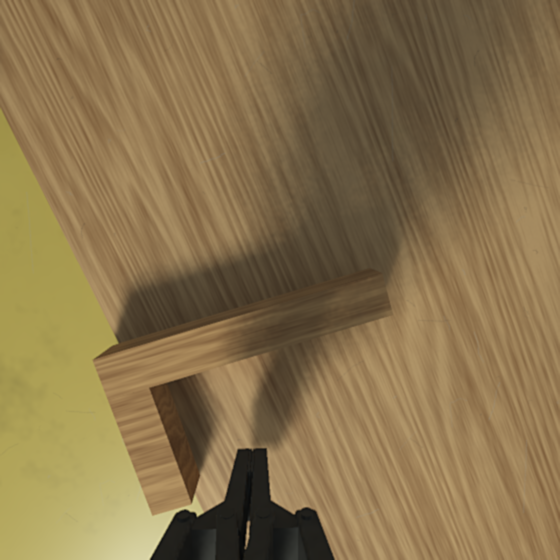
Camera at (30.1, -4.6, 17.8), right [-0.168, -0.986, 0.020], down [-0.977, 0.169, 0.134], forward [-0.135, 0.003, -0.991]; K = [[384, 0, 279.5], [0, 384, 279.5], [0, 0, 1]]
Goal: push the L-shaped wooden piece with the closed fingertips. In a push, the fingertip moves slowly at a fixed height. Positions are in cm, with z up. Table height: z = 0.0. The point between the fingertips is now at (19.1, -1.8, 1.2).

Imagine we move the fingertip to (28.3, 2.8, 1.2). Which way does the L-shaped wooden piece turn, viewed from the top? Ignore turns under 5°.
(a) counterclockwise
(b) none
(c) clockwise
c
